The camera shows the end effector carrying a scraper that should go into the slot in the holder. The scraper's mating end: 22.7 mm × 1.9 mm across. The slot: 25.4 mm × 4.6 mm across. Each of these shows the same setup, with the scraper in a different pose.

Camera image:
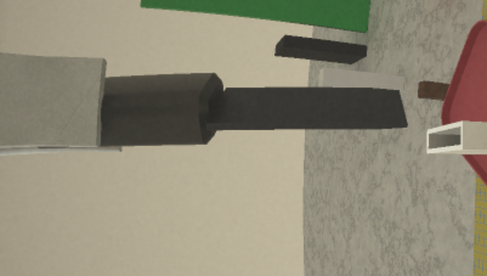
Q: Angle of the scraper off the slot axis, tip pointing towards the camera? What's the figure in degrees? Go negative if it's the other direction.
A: 8
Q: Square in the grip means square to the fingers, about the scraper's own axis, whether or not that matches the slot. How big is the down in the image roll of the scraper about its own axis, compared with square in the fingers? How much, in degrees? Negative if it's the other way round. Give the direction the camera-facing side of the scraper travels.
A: 31
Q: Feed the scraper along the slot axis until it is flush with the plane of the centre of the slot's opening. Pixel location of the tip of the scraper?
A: [444, 109]

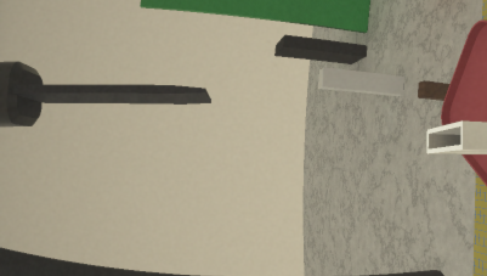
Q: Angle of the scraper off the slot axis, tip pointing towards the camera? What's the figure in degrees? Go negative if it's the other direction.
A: -3
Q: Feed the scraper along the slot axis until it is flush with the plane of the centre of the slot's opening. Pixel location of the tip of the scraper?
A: [443, 105]

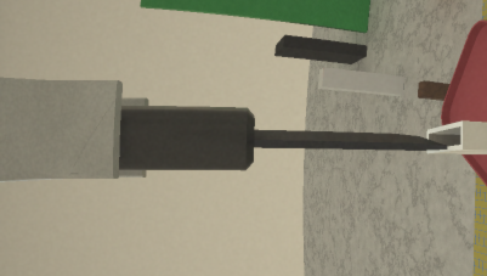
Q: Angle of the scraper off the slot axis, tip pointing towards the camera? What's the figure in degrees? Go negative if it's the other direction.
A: -3
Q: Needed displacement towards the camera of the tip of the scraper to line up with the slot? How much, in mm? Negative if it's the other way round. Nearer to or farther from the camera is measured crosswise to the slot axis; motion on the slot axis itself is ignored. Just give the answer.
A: 7.0
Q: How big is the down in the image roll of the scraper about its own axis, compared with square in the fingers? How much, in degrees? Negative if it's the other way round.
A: 11
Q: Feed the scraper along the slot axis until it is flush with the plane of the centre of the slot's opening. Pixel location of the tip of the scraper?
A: [434, 142]

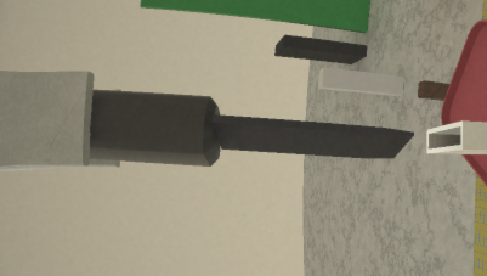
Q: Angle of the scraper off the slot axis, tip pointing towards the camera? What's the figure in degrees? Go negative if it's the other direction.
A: 2
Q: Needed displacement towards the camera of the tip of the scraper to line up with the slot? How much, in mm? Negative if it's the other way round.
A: 2.9
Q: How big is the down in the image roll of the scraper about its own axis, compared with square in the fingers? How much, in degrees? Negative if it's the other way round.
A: -13
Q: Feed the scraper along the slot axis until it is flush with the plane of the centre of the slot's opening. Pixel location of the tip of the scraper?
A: [439, 147]

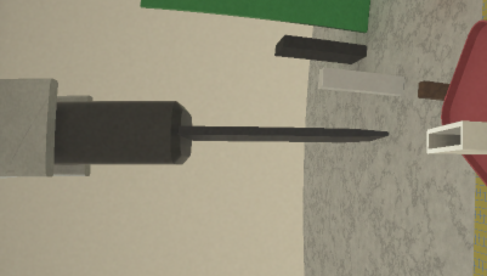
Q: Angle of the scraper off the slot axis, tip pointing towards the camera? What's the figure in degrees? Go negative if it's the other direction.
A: 0
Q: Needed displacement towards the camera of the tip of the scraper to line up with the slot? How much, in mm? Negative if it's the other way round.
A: 0.0
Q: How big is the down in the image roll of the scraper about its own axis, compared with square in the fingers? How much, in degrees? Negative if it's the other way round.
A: 0
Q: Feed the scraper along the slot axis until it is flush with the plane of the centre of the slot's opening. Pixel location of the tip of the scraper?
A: [443, 138]

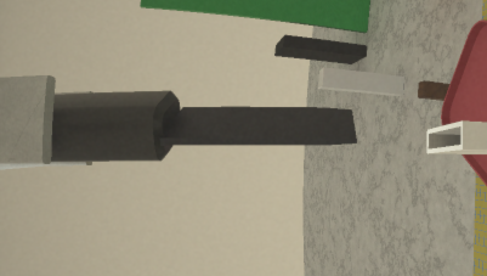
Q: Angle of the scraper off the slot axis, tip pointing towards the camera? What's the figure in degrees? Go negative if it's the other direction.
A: 6
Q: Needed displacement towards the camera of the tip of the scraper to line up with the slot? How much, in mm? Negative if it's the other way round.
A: 4.1
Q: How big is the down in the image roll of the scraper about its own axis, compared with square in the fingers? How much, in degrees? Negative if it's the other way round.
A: 27
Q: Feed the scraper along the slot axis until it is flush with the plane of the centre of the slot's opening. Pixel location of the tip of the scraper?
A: [438, 128]

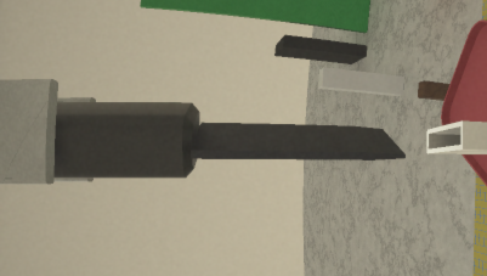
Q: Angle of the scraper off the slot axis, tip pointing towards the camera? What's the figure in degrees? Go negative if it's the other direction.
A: -2
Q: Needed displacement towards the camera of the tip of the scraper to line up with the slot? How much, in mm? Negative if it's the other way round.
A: -2.5
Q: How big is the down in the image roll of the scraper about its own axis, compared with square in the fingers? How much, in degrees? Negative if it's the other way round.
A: 21
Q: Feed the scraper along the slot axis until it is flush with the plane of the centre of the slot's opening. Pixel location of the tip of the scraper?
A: [446, 143]

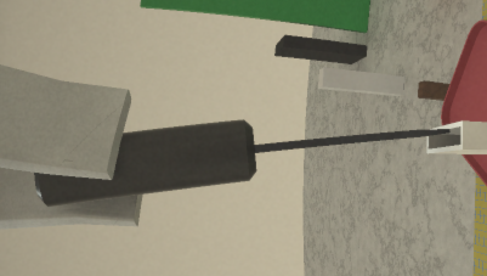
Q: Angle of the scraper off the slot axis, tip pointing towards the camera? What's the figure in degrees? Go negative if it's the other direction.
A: -4
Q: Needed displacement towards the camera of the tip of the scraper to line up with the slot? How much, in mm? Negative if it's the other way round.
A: 5.5
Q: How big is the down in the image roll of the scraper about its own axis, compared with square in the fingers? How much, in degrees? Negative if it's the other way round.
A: 30
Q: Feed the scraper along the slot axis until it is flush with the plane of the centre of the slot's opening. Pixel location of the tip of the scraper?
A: [436, 132]
